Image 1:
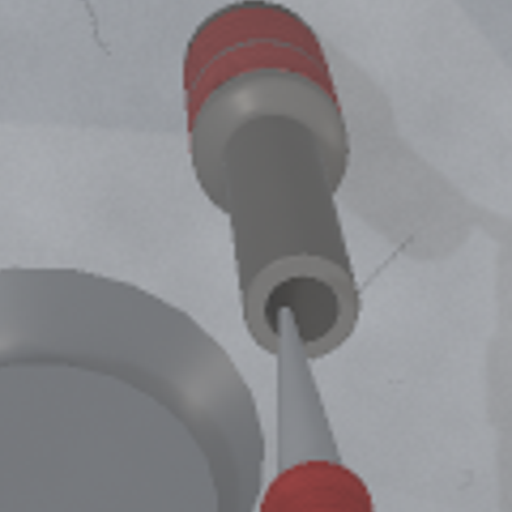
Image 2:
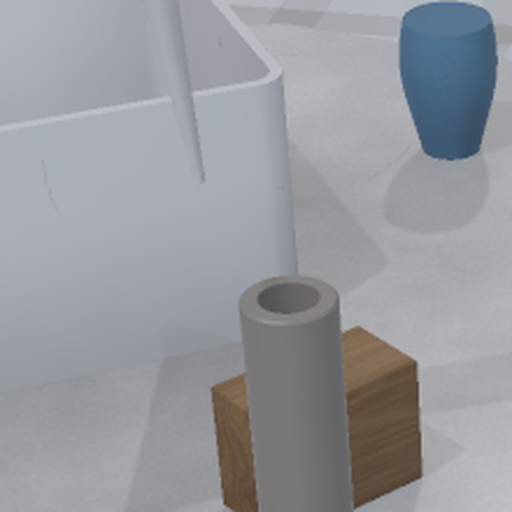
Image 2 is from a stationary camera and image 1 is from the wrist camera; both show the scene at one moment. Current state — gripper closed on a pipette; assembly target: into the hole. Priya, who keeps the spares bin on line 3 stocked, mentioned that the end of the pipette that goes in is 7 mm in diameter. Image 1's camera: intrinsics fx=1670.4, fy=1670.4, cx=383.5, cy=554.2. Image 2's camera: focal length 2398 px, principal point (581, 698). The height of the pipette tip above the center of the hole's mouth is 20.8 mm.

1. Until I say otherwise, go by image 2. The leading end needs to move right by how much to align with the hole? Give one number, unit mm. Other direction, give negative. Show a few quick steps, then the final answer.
Leading end at (200, 181), hole at (288, 298)
Gap along the axis ≈ 20.8 mm
Pushed straight in, it lands at (214, 311)
Its miss has a component of 75.5 px left
Scale that way ≈ 6.81 px/mm
Offset = 75.5 / 6.81 = 11.1 mm
Final answer: 11.1

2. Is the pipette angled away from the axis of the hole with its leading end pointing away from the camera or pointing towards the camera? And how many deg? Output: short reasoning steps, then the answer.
If it were straight, the pipette would be seen about 64° from end-on
It's seen about 64° from end-on
Its rear end leans 64 - 64 = 0°
Final answer: 0 deg

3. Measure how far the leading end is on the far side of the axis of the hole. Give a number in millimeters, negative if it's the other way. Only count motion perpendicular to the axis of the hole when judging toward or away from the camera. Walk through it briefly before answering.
Image 2: leading end at (200, 181), hole at (288, 298)
Image 1: leading end at (284, 312), hole at (302, 309)
Let g be the gap along the axis, d the offset away from image 2's camera, and s the offset to the right in image 2
s ≈ -11.1 mm
In image 2 it looks 17.1 mm out along the axis: 0.88 g + 0.48 d + 0.01 s = 17.1
In image 1 it looks -1.9 mm across the axis (right is positive): 1.0 d - 0.04 s = -1.9
Solving: g = 20.8 mm, d = -2.3 mm
Final answer: -2.3

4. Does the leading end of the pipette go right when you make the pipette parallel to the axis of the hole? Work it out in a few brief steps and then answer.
Leading end at (200, 181)
20 mm back along its center line: (171, 49)
If it were straight, that would be at (186, 46)
The difference has a component of 15.4 px left
At about 7.4 px/mm, that's 15.4 / 7.4 = 2.1 mm
Its rear end leans asin(2.1 / 20) = 6° that way, so its leading end points right
Final answer: no
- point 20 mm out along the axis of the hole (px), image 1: (317, 389)
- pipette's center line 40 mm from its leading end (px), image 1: (310, 473)
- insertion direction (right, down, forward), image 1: [-0.13, -0.58, 0.80]
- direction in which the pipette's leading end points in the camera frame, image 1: [-0.11, -0.50, 0.86]
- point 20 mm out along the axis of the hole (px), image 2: (278, 174)
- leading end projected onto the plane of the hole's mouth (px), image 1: (270, 233)
